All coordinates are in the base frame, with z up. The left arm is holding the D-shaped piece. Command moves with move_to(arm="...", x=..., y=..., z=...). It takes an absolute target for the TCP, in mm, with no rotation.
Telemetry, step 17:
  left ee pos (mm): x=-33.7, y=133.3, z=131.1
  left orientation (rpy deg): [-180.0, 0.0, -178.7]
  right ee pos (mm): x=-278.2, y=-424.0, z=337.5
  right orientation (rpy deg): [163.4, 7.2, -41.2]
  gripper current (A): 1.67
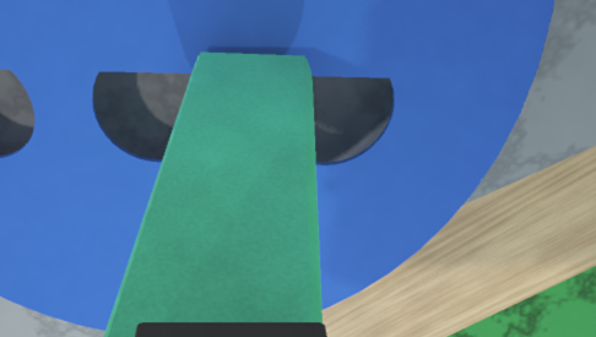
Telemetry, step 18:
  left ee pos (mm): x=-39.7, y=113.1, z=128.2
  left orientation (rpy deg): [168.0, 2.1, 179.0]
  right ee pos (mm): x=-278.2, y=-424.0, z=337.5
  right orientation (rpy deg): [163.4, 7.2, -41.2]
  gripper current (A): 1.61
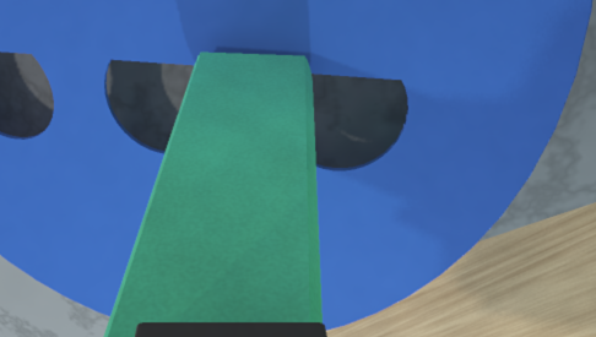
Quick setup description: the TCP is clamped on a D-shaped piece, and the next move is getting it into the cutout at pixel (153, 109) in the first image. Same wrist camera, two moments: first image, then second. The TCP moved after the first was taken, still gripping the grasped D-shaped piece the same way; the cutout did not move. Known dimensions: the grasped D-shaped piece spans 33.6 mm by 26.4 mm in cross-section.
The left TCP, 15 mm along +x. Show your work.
Now at x=-39.7, y=113.1, z=128.2
Move by x=15.0, y=0.0, z=0.0
x: -39.7 + 15.0 = -24.7
y: 113.1 + 0.0 = 113.1
z: 128.2 + 0.0 = 128.2
Answer: move_to(arm="left", x=-24.7, y=113.1, z=128.2)
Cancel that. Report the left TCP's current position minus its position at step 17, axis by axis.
x=-6.0, y=-20.2, z=-2.9
